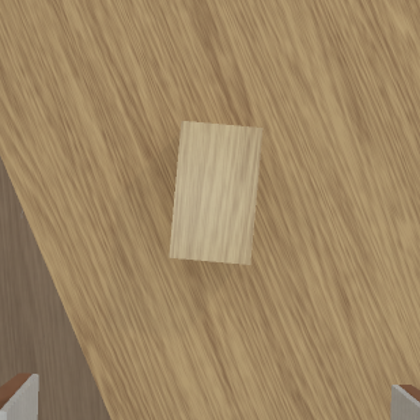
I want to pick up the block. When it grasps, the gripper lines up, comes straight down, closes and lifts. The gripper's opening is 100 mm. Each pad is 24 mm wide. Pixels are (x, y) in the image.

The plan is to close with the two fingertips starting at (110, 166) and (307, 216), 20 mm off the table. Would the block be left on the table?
No
